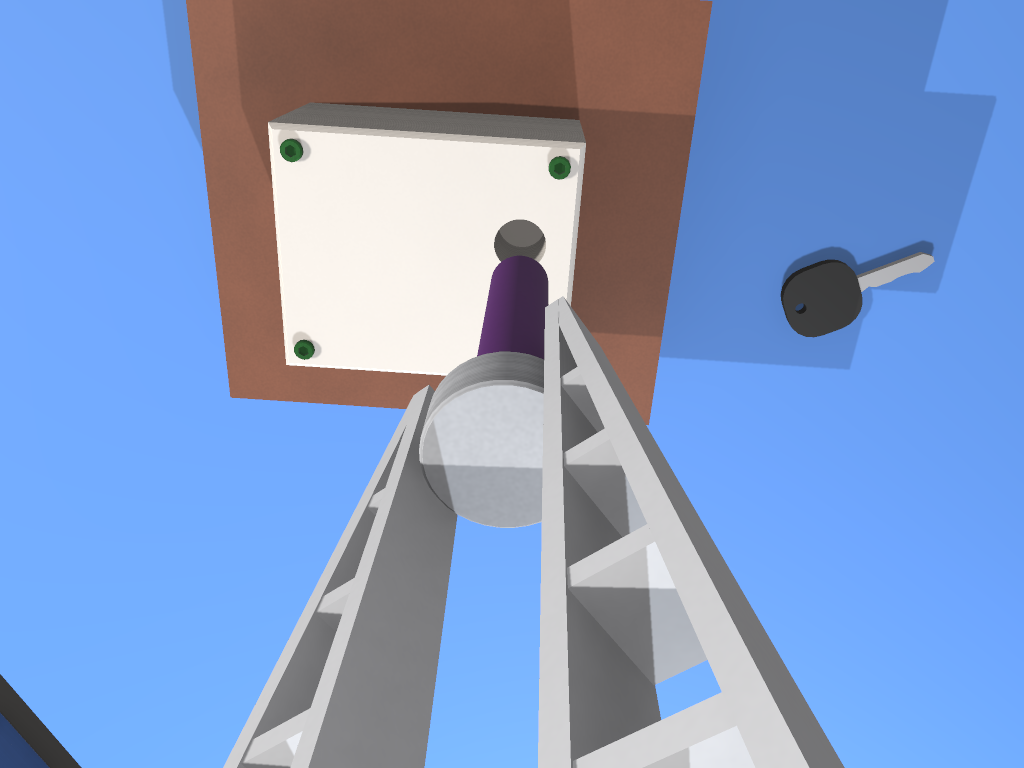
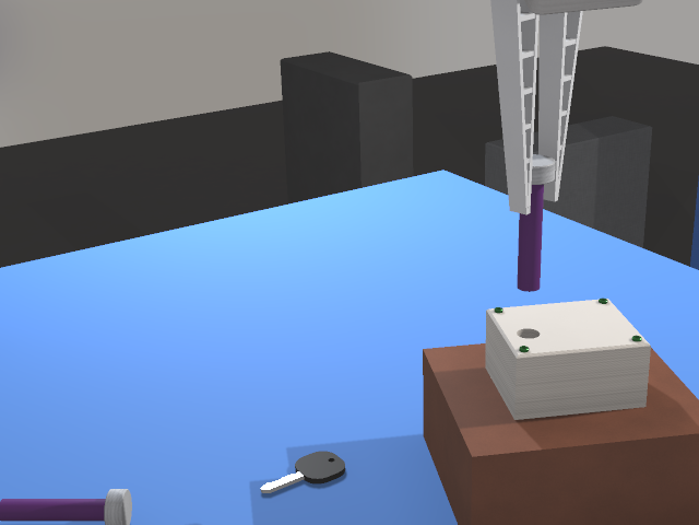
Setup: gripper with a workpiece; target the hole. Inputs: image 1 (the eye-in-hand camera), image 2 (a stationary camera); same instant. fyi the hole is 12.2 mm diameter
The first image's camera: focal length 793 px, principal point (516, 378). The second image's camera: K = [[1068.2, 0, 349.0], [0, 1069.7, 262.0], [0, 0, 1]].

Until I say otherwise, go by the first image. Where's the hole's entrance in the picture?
(520, 245)
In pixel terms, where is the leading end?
(519, 283)
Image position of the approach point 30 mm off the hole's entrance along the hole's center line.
(516, 287)
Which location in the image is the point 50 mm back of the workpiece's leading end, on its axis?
(510, 394)
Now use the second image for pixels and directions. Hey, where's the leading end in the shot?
(528, 287)
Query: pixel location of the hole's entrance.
(528, 333)
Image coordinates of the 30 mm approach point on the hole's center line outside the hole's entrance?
(530, 281)
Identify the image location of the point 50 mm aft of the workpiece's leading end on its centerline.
(531, 195)
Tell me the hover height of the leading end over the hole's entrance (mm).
26.5 mm
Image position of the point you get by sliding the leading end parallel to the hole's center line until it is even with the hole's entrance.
(526, 333)
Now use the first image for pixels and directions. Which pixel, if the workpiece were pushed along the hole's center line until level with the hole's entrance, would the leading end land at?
(522, 246)
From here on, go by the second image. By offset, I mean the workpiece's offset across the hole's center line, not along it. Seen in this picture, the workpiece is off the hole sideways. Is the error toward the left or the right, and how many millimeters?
Toward the left, 0.7 mm
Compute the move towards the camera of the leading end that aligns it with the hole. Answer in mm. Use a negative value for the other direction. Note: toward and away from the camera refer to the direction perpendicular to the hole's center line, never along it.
+0.1
